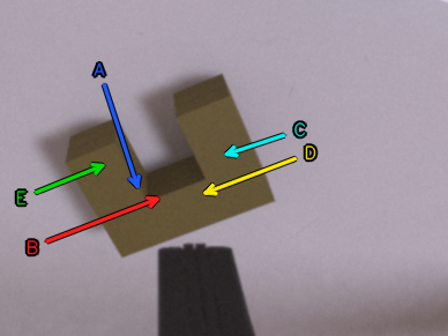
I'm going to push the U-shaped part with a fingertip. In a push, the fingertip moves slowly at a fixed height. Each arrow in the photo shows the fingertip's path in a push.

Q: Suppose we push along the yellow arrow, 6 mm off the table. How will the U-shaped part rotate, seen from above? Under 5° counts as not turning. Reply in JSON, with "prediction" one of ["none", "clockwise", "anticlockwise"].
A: {"prediction": "clockwise"}
